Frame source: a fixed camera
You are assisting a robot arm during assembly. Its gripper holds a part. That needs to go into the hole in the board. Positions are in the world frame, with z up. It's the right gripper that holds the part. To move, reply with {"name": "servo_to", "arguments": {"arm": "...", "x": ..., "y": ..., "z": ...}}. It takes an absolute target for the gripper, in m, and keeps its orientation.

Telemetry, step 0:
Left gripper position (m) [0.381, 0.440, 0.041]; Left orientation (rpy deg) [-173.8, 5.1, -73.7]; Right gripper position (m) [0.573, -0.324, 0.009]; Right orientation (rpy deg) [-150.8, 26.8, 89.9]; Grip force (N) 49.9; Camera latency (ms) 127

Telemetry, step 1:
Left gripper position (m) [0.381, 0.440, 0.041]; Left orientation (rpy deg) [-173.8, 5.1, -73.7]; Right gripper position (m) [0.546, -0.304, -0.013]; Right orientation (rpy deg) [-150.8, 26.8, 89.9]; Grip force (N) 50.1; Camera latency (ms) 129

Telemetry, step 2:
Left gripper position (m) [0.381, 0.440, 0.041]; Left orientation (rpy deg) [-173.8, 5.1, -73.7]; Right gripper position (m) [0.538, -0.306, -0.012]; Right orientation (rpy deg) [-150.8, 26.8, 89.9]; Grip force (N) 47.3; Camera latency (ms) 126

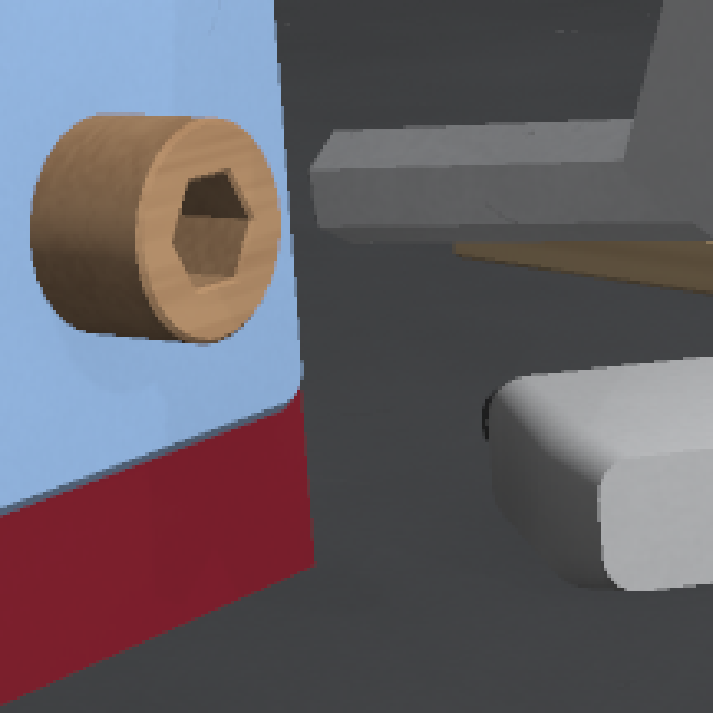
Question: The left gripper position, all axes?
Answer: [0.381, 0.440, 0.041]
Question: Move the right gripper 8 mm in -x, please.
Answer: {"name": "servo_to", "arguments": {"arm": "right", "x": 0.530, "y": -0.306, "z": -0.012}}
